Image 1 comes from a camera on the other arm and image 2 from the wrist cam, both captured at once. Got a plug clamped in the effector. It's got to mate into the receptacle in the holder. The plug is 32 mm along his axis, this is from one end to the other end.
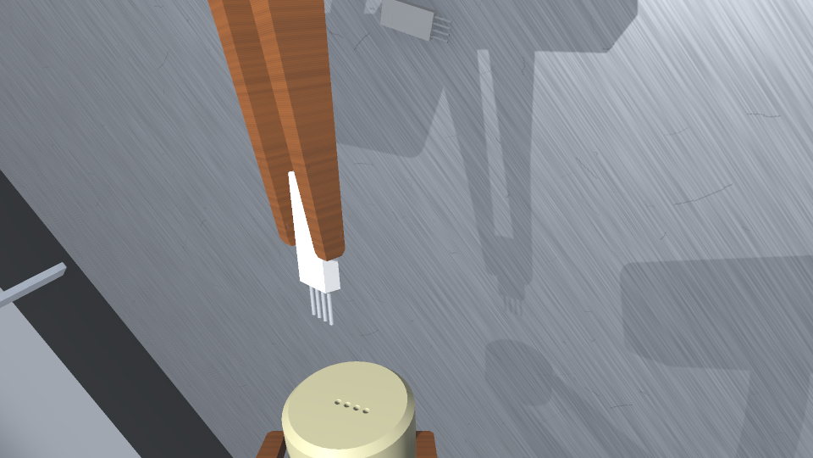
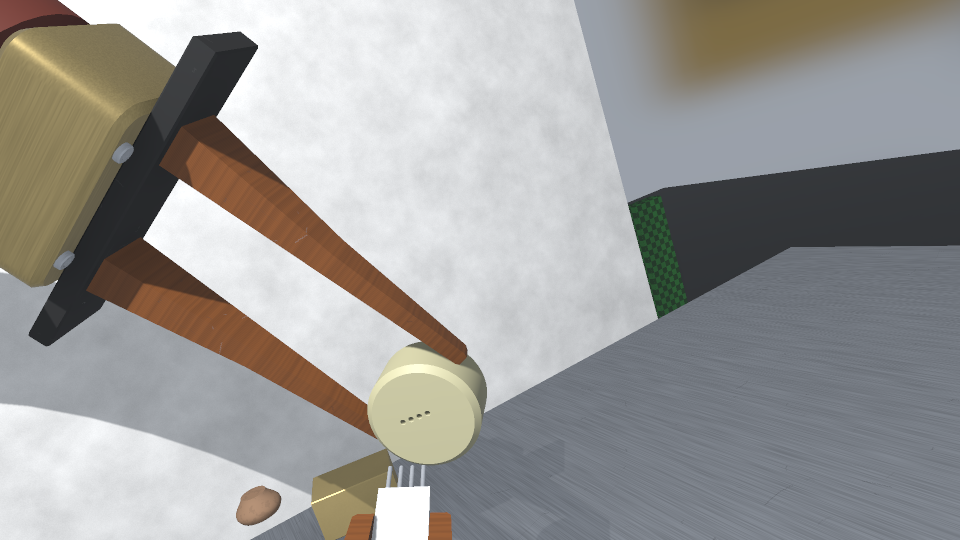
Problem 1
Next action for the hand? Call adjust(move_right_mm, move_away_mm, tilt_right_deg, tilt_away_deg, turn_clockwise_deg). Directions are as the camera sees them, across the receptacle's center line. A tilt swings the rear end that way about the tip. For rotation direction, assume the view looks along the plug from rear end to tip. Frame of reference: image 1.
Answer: adjust(3.9, -1.9, -2, -12, -26)
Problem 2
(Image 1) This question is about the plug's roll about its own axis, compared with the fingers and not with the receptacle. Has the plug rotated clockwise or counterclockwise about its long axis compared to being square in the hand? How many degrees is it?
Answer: 0°
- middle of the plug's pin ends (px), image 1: (323, 318)
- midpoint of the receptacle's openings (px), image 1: (351, 406)
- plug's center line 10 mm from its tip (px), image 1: (318, 275)
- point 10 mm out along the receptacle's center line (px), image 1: (347, 373)
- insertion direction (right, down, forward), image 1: [0.04, 0.90, 0.43]
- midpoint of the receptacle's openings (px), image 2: (415, 418)
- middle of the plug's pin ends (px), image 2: (407, 467)
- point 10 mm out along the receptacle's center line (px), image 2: (406, 439)
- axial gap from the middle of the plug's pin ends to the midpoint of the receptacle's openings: 24 mm
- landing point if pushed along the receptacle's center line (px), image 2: (427, 410)
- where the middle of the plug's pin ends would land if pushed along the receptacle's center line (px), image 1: (334, 403)
